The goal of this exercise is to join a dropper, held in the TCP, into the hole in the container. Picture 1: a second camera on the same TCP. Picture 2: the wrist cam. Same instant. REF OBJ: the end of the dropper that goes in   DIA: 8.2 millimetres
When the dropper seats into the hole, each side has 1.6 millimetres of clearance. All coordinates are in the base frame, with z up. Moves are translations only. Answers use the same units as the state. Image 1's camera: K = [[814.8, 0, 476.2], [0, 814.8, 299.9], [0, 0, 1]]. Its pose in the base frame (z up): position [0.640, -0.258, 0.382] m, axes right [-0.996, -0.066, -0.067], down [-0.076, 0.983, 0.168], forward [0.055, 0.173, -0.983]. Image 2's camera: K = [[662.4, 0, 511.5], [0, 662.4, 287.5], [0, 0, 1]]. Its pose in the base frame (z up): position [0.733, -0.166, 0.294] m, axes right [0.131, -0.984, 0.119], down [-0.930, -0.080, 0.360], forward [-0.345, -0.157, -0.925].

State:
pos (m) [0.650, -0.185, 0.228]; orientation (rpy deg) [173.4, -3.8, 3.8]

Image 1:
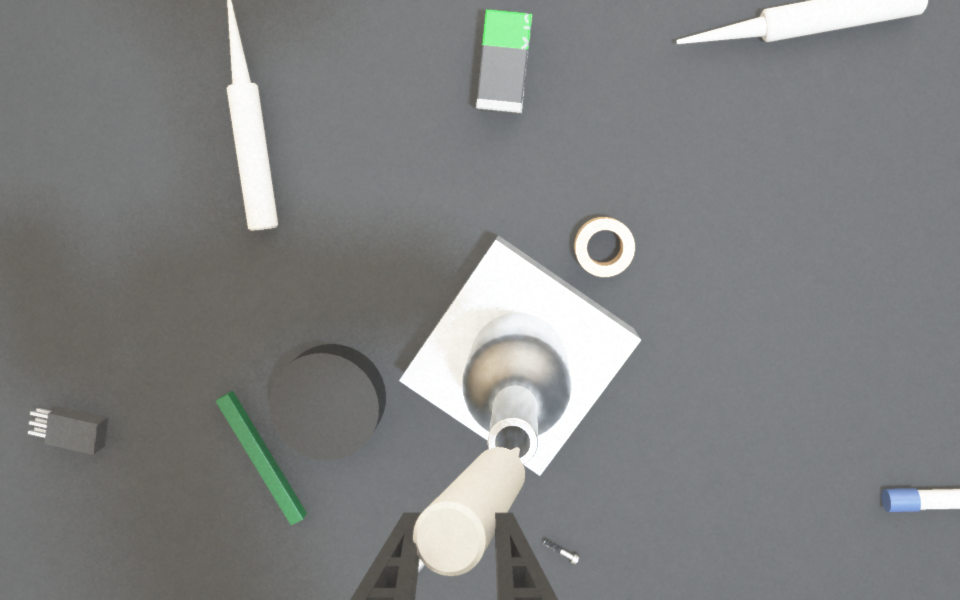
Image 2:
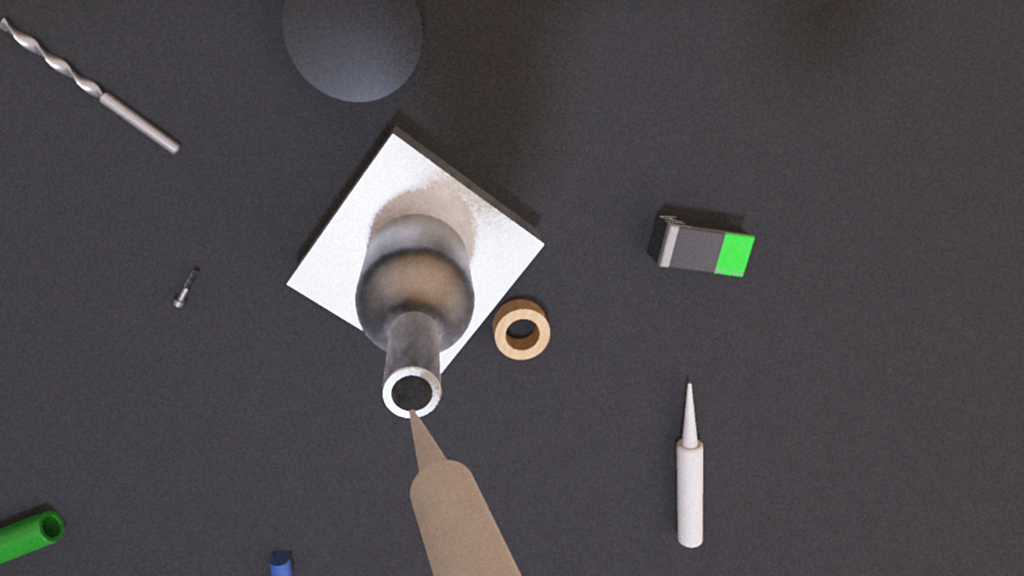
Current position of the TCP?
[0.650, -0.185, 0.228]
